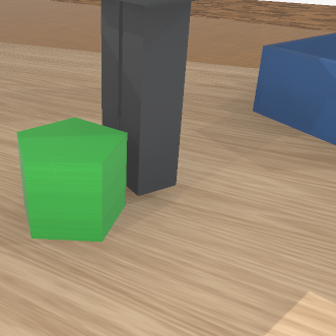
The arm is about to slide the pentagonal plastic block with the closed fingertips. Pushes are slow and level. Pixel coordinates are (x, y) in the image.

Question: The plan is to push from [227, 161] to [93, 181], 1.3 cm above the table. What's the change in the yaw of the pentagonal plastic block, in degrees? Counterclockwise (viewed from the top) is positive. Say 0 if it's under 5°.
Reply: 0
